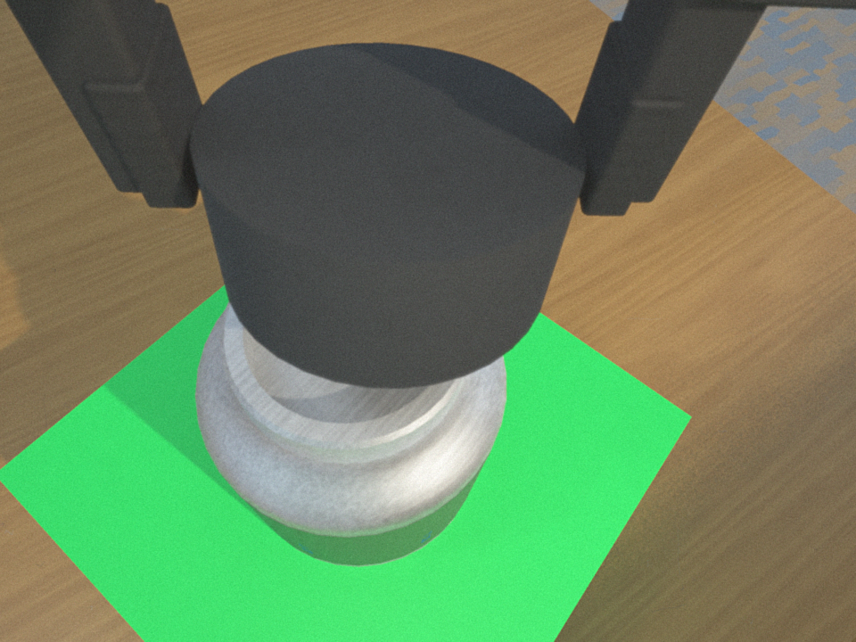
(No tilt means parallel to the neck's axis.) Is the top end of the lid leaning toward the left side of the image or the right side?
Right side
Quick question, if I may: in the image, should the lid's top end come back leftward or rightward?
It should come back 3° leftward.
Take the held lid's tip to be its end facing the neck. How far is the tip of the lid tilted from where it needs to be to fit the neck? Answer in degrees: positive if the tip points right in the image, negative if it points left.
-3°
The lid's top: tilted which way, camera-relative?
Away from the camera.
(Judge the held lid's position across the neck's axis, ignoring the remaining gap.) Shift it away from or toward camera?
Toward
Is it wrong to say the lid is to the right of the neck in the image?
No
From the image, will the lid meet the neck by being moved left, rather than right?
Yes
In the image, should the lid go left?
Yes
